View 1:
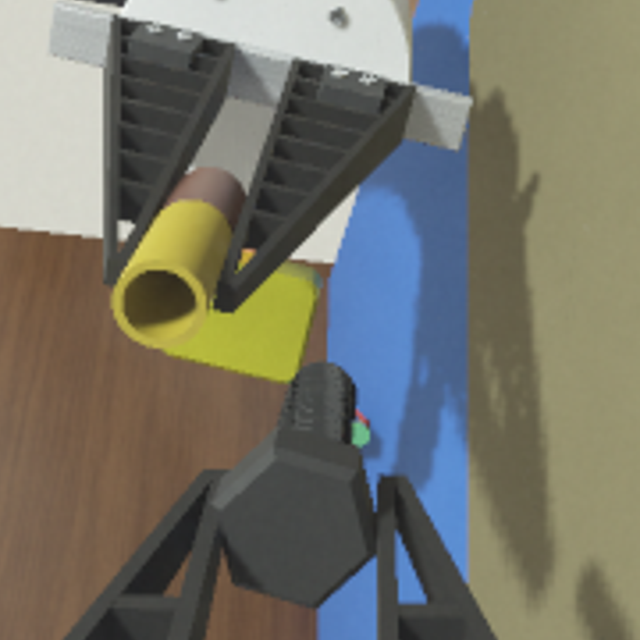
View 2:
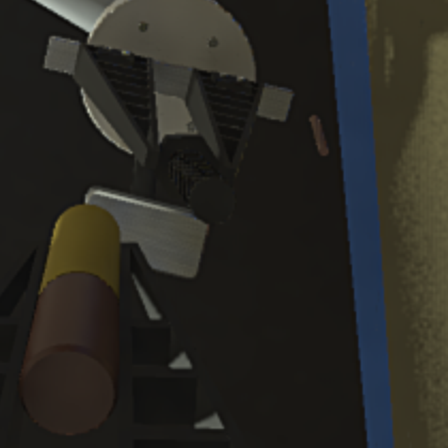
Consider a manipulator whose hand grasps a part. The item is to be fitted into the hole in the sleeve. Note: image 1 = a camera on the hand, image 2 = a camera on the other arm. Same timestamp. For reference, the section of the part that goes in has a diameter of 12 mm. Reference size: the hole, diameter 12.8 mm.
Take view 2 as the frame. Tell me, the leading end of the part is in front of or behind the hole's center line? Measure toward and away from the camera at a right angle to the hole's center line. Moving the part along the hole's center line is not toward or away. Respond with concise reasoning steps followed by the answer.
Tip at (212, 201), hole at (87, 235)
Gap along the axis ≈ 2.0 mm
Pushed straight in, it lands at (214, 204)
Its miss has a component of 20.8 px toward the viewer
Scale that way ≈ 3.93 px/mm
Offset = 20.8 / 3.93 = 5.3 mm
Final answer: in front
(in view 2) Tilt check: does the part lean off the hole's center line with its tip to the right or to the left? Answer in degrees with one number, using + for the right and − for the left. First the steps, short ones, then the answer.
Tip at (212, 201)
50 mm back along its center line: (184, 164)
If it were straight, that would be at (192, 138)
The difference has a component of 10.0 px to the left
At about 3.18 px/mm, that's 10.0 / 3.18 = 3.1 mm
Its rear end leans asin(3.1 / 50) = 4° that way, so its tip points to the right
Final answer: 4
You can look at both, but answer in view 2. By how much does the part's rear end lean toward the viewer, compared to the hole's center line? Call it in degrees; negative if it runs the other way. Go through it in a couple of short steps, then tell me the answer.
Tip at (212, 201)
50 mm back along its center line: (184, 164)
If it were straight, that would be at (192, 138)
The difference has a component of 23.9 px away from the viewer
At about 3.04 px/mm, that's 23.9 / 3.04 = 7.9 mm
Its rear end leans asin(7.9 / 50) = 9° that way, so its tip points toward the viewer
Final answer: -9
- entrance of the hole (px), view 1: (159, 304)
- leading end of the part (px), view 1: (322, 393)
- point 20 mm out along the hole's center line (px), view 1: (133, 357)
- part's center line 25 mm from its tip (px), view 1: (311, 447)
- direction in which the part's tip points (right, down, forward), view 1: [0.04, -0.09, 1.00]
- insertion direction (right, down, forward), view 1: [0.03, -0.26, 0.97]
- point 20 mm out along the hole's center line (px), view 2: (91, 202)
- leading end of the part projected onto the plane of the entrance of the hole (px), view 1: (323, 388)
